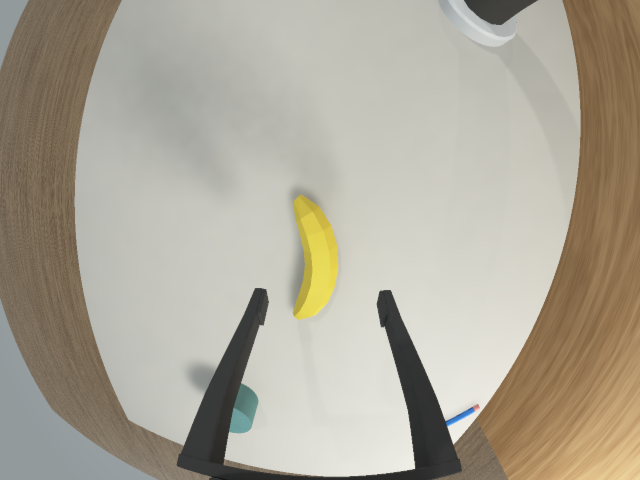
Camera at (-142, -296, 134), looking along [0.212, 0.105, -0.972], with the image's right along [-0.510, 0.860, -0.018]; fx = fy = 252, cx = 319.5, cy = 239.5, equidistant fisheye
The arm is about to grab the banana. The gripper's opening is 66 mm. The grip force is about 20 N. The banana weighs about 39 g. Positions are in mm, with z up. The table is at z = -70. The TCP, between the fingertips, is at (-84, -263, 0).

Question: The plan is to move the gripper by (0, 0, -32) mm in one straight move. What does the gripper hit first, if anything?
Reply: Nothing

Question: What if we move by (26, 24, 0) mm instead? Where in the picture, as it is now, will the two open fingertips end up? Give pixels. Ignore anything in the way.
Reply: (282, 342) and (382, 342)

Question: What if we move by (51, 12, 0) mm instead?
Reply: (252, 356) and (348, 360)

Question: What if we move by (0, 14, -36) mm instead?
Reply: (294, 283) and (383, 283)

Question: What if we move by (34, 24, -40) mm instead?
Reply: (286, 319) and (368, 320)

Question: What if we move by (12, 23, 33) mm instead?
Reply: (285, 360) and (410, 358)

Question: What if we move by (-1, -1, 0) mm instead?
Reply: (266, 292) and (377, 294)

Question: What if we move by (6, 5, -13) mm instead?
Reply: (274, 296) and (374, 298)

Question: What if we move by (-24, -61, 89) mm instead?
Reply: (72, 254) and (282, 267)
